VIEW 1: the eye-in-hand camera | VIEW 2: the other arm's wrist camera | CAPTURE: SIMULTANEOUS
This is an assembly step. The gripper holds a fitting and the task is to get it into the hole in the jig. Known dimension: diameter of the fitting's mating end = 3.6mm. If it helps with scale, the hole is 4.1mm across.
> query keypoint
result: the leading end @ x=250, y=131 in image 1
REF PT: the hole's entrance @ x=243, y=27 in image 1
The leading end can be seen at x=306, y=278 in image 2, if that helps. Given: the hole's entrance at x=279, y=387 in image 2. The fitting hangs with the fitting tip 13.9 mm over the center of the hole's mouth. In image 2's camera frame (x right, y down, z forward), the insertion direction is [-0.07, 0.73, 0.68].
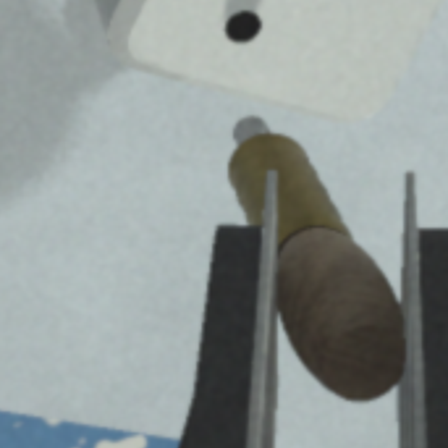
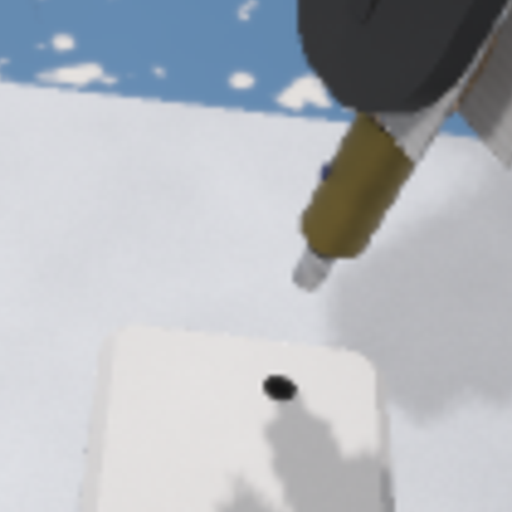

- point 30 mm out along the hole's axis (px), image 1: x=319, y=193
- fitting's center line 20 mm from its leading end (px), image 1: x=290, y=213
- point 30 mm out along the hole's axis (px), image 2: x=325, y=198
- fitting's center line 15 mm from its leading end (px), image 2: x=350, y=202
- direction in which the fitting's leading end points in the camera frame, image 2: [-0.19, 0.56, 0.80]
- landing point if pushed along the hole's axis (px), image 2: x=286, y=361
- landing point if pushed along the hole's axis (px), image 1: x=219, y=58

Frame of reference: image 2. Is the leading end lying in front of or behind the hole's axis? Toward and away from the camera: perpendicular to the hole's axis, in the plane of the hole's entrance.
behind

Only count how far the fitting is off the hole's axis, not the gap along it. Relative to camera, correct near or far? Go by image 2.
Near

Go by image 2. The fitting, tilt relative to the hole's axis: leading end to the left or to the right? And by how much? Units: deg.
9.8° left

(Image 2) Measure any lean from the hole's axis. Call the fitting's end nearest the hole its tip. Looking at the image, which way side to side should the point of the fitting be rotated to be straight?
Right

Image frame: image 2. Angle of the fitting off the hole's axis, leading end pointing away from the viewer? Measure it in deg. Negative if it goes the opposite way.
+9.1

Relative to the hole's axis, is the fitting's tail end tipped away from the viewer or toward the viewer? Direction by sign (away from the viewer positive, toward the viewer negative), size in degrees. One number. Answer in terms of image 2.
-9.1

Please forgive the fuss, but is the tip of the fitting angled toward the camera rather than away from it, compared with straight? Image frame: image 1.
No
